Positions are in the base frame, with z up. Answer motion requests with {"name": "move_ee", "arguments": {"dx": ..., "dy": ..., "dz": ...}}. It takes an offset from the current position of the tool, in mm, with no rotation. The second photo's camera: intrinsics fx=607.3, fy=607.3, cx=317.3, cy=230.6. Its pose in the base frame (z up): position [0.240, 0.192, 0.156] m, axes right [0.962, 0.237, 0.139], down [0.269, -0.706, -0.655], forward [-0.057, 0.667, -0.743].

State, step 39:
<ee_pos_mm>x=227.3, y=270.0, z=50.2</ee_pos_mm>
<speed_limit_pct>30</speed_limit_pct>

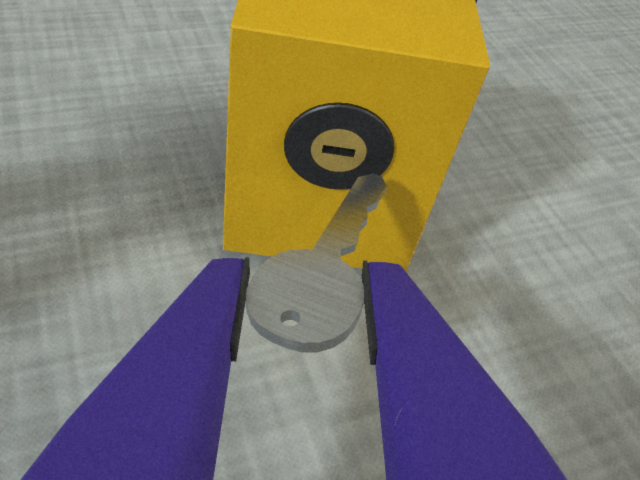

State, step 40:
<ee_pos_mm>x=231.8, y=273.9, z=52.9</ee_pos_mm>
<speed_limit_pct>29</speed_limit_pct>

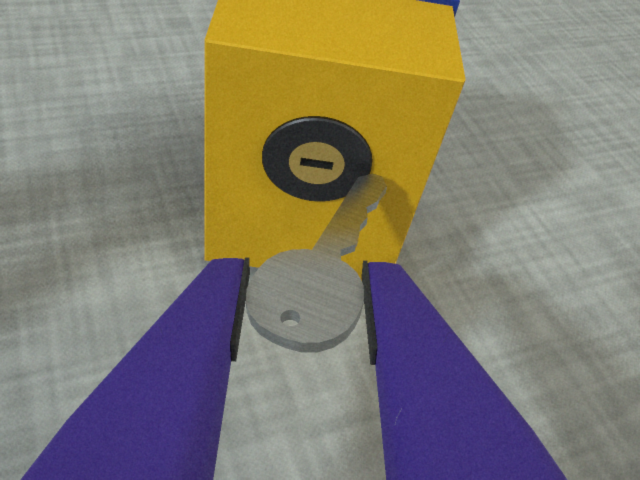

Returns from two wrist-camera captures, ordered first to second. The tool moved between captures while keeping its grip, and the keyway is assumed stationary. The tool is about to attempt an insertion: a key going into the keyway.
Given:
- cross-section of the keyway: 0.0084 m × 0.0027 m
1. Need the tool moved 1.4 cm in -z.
{"name": "move_ee", "arguments": {"dx": 0.0, "dy": 0.0, "dz": -14.0}}
